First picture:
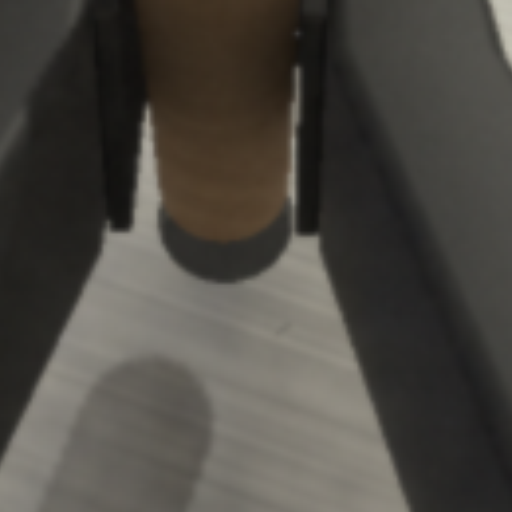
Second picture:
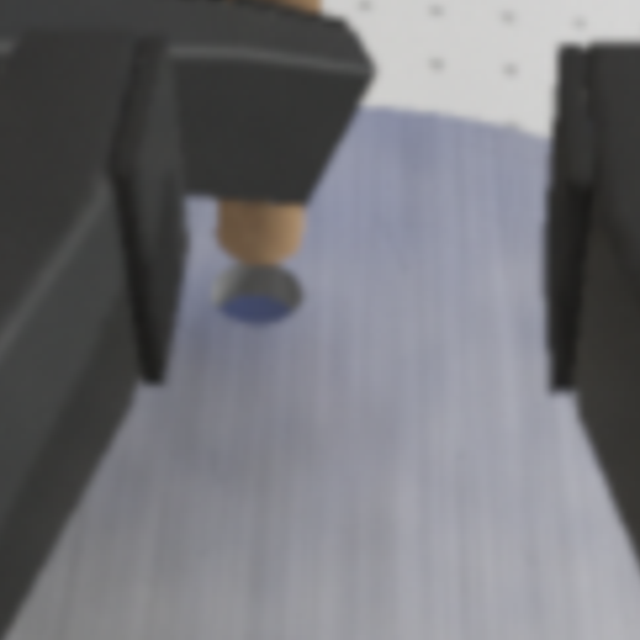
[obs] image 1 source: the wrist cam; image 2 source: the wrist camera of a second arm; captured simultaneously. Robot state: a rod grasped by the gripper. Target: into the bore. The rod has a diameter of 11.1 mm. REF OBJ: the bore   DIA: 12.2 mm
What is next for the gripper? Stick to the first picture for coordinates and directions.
It's lined up and straight, so slide it straight in.
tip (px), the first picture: (223, 178)
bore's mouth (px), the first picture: (225, 217)
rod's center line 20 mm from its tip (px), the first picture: (220, 76)
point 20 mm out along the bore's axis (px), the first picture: (222, 126)
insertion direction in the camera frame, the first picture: [-0.01, 0.49, 0.87]
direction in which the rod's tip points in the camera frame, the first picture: [-0.01, 0.49, 0.87]
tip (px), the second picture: (258, 235)
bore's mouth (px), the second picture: (257, 292)
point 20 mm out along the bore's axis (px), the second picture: (265, 175)
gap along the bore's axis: 10.0 mm
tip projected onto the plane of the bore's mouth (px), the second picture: (254, 292)
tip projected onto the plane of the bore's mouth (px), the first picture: (225, 221)
